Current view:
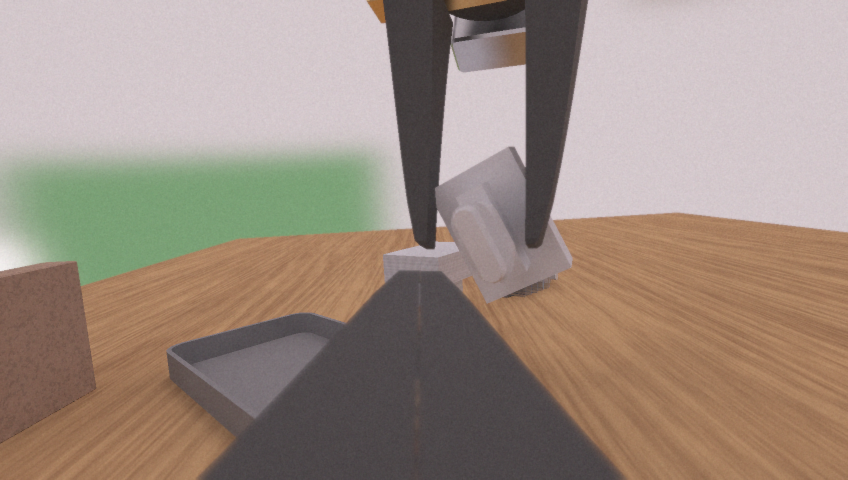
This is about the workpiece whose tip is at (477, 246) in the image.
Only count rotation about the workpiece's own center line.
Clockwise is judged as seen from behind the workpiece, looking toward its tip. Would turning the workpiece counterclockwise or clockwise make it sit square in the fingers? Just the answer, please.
counterclockwise
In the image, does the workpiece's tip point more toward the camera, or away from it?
toward
